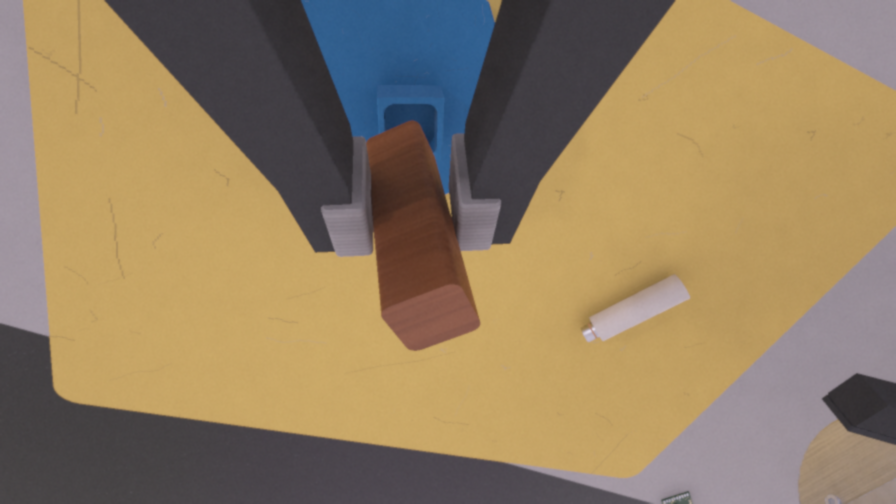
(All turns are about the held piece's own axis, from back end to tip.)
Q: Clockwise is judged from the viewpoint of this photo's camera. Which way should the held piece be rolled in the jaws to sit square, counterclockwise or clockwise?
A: Clockwise
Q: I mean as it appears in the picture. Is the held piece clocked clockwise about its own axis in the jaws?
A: No
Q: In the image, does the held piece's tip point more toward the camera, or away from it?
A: Away
